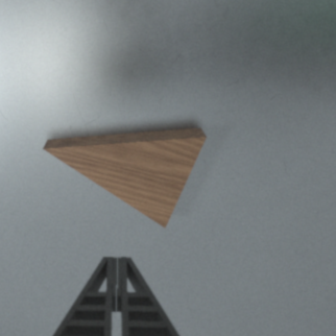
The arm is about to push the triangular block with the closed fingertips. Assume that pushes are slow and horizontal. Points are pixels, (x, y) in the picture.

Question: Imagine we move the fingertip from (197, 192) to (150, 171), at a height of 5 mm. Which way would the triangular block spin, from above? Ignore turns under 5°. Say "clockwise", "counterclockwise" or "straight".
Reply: straight
